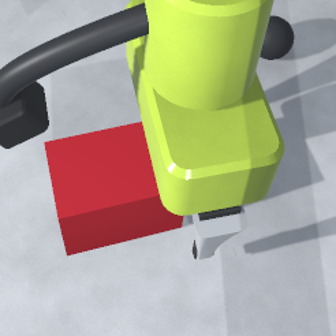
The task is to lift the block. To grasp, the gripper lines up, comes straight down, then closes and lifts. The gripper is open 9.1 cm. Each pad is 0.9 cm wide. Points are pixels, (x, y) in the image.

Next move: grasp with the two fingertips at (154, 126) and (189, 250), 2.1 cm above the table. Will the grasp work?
Yes.
